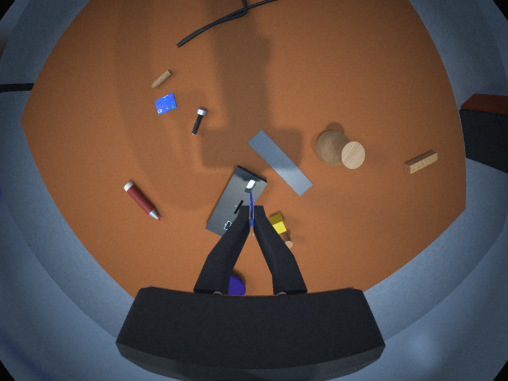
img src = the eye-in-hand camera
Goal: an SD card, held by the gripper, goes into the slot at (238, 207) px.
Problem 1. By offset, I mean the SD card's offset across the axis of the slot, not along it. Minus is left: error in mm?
15 mm
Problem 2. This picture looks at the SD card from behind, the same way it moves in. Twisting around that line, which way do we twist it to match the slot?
Clockwise.
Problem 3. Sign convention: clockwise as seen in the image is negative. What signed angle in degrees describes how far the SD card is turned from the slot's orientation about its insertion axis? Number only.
29
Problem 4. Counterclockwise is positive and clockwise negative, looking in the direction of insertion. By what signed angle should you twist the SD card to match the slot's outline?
-29°
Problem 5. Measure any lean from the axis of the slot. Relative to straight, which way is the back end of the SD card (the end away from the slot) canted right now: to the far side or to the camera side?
Far side
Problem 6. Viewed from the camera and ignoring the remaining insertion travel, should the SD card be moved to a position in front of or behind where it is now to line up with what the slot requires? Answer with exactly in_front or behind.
behind
